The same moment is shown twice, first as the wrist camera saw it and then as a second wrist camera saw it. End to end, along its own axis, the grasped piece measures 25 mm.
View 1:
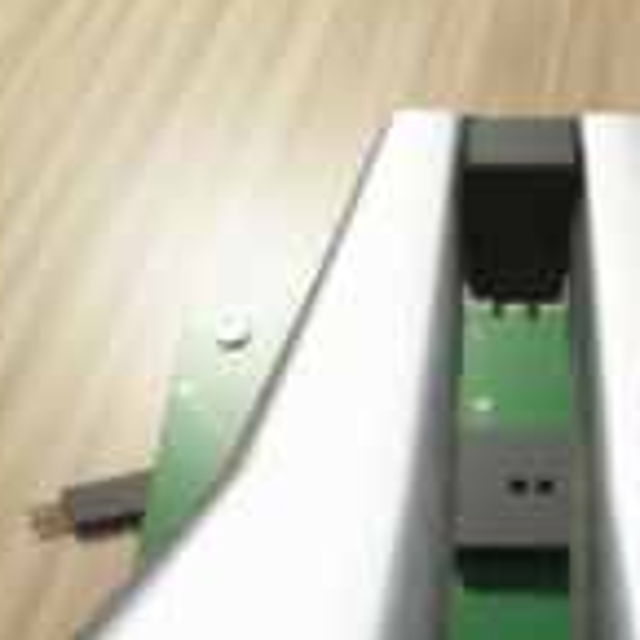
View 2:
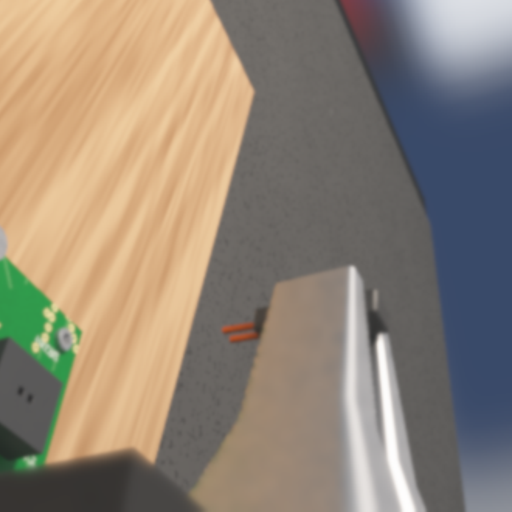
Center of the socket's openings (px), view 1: (531, 486)
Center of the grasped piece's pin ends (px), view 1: (514, 314)
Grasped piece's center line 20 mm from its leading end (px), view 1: (520, 183)
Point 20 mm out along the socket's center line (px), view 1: (538, 415)
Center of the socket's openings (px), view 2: (26, 395)
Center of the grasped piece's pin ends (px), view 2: (227, 335)
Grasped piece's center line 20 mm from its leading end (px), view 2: (350, 316)
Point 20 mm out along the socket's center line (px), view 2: (132, 372)
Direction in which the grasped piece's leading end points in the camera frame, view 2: [-0.93, 0.21, 0.29]
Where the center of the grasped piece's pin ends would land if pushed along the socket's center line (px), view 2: (20, 381)
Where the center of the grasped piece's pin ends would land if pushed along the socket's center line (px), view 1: (508, 475)

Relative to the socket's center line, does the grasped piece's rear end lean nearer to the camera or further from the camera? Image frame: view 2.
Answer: Nearer

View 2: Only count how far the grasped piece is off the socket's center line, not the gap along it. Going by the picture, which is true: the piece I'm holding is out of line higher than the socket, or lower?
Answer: higher

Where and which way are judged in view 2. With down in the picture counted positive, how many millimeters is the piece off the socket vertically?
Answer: -2 mm

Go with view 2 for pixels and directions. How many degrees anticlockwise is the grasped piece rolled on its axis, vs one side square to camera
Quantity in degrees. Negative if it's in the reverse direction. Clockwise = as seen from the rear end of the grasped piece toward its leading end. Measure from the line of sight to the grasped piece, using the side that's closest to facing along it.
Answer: -36

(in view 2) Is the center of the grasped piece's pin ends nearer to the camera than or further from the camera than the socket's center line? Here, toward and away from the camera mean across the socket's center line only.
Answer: Nearer

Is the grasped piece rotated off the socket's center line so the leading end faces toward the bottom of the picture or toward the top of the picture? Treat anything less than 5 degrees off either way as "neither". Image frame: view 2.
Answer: neither

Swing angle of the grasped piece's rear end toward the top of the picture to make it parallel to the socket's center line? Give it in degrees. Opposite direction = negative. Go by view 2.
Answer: 3
